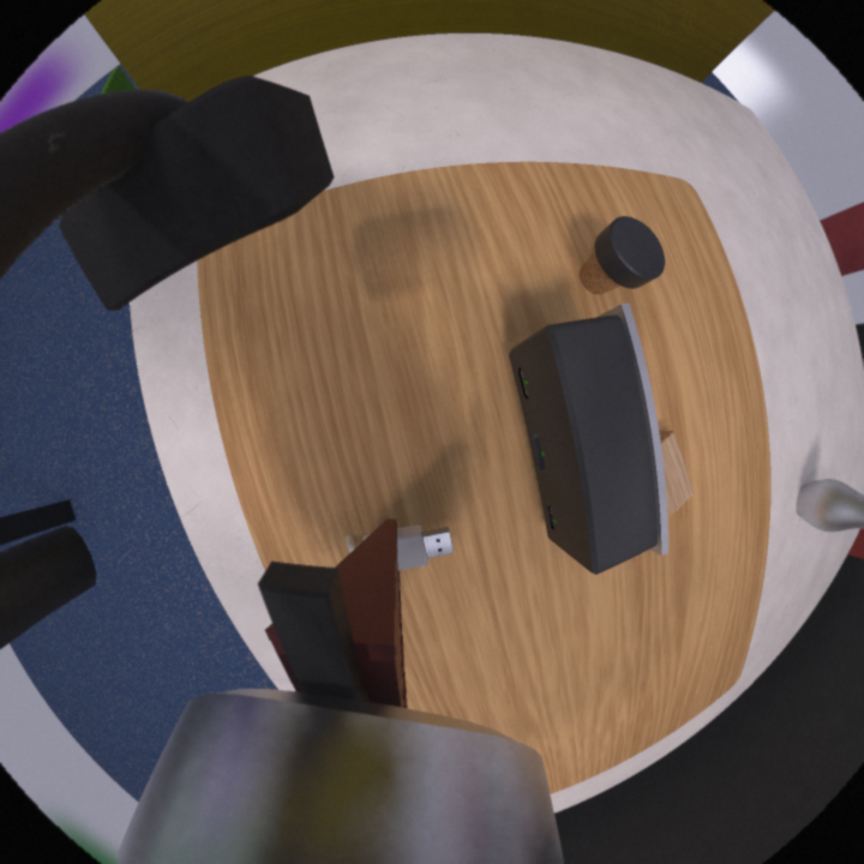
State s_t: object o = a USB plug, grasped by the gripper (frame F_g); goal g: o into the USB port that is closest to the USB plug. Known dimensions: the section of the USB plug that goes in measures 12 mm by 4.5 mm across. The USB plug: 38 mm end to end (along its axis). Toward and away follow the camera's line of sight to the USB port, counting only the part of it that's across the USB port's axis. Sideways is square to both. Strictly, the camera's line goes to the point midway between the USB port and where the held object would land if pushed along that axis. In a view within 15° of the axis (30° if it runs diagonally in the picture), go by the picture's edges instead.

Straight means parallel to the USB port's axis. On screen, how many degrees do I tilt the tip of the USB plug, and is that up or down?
4°, up
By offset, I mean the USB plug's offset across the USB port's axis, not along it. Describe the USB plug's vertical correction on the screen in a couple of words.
Move it down
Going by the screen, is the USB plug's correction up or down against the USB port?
The correction is down on the screen.
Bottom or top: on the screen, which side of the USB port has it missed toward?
top
